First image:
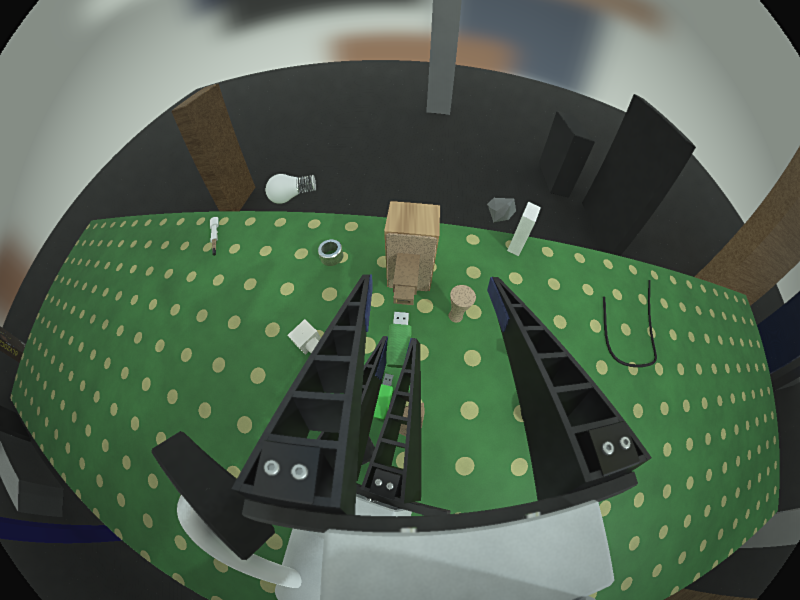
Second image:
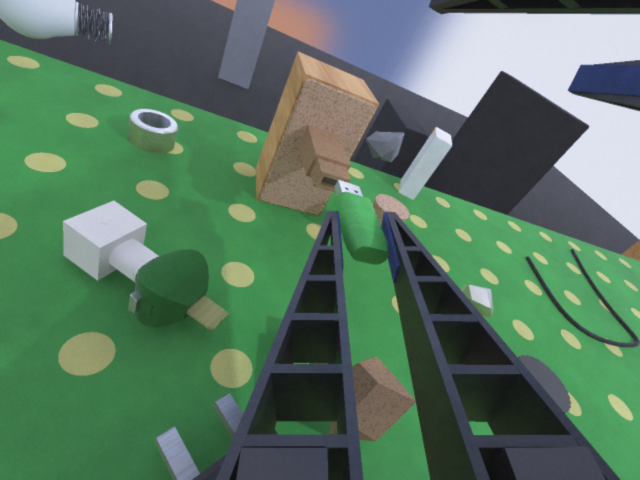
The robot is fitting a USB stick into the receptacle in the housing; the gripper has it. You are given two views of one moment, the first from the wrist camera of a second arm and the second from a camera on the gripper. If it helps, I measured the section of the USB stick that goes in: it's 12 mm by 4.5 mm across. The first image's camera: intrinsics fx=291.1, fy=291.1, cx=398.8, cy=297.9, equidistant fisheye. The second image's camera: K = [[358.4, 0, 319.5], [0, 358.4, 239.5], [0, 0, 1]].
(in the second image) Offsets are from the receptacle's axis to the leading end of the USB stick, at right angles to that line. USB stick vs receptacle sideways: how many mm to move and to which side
6.5 mm, left

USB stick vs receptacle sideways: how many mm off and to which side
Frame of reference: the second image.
6.5 mm, right

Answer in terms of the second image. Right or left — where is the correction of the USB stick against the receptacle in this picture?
Left

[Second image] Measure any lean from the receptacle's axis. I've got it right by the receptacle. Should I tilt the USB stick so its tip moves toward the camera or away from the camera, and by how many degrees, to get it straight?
Tip away from the camera, 3.2°

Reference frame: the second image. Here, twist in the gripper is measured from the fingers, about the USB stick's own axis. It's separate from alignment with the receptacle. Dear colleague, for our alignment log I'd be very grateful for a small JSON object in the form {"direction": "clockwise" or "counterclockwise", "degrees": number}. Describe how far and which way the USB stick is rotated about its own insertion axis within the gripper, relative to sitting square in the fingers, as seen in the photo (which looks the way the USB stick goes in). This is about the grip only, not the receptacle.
{"direction": "clockwise", "degrees": 25.4}

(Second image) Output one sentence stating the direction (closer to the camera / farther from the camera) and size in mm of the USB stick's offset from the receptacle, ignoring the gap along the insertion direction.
The USB stick is 7.7 mm closer to the camera.
